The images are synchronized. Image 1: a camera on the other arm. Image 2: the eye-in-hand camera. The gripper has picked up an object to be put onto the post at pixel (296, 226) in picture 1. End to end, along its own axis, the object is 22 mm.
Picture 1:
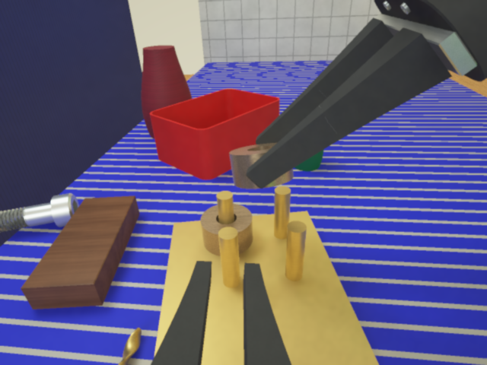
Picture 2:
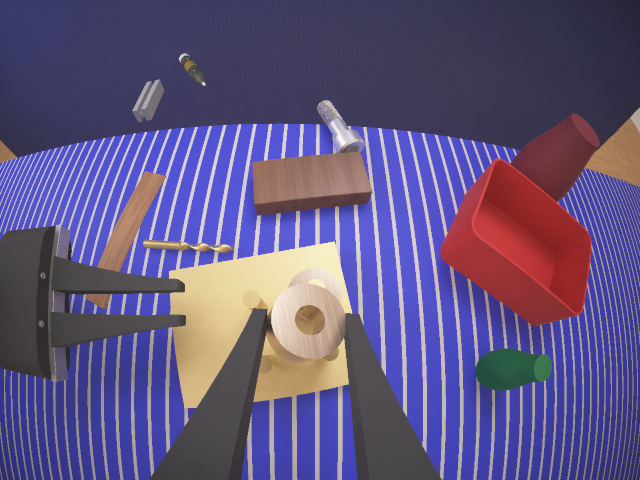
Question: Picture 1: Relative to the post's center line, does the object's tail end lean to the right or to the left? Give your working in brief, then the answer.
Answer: Leading end at (263, 180)
20 mm back along its center line: (259, 150)
If it were straight, that would be at (263, 153)
The difference has a component of 4.2 px to the left
At about 1.54 px/mm, that's 4.2 / 1.54 = 2.7 mm
Its tail end leans asin(2.7 / 20) = 8° that way, so its leading end points to the right
=> Left

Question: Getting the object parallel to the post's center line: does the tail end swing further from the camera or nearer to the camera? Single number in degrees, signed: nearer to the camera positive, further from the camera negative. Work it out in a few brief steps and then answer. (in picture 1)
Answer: Leading end at (263, 180)
20 mm back along its center line: (259, 150)
If it were straight, that would be at (263, 153)
The difference has a component of 3.5 px further from the camera
At about 0.67 px/mm, that's 3.5 / 0.67 = 5.2 mm
Its tail end leans asin(5.2 / 20) = 15° that way, so its leading end points nearer to the camera
=> +15

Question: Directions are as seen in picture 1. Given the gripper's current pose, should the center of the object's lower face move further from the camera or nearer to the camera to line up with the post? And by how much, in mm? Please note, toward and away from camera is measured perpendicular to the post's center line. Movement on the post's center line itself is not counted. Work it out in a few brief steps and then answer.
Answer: Leading end at (263, 180), post at (296, 226)
Gap along the axis ≈ 19.6 mm
Pushed straight on, it lands at (263, 204)
Its miss has a component of 21.3 px further from the camera
Scale that way ≈ 0.9 px/mm
Offset = 21.3 / 0.9 = 23.7 mm
=> Nearer, 23.7 mm
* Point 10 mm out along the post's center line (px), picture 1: (297, 213)
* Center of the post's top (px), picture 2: (262, 364)
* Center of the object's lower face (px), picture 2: (299, 328)
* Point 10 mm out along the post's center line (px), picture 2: (260, 364)
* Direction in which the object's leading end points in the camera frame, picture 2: [-0.31, 0.49, 0.82]
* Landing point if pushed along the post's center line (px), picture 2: (300, 331)

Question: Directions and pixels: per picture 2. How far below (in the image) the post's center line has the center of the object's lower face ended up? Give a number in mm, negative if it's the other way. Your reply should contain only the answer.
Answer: -22.3

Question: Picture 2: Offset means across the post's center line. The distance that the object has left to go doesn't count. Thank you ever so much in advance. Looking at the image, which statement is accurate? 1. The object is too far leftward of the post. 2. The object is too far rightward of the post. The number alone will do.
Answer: 2

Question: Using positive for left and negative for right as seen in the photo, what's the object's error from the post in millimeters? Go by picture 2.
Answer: -23.7 mm
